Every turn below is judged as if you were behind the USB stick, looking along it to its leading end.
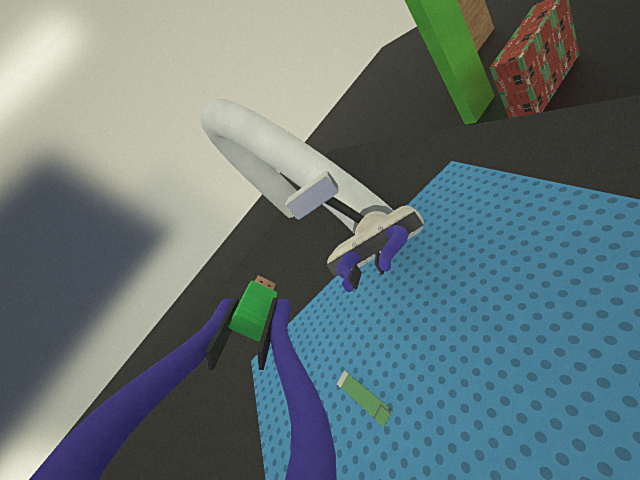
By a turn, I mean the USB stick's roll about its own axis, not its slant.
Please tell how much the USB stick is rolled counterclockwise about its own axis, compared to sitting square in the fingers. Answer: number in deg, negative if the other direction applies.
-30.2
